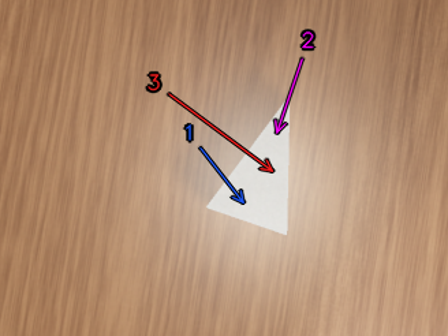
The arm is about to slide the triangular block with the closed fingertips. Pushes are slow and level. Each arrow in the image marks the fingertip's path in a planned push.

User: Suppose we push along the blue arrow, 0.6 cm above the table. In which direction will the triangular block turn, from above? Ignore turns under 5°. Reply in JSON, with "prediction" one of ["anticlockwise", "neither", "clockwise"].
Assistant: {"prediction": "anticlockwise"}

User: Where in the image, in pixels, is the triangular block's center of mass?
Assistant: (260, 179)

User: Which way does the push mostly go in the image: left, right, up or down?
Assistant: down

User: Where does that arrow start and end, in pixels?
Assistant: From (200, 147) to (243, 202)
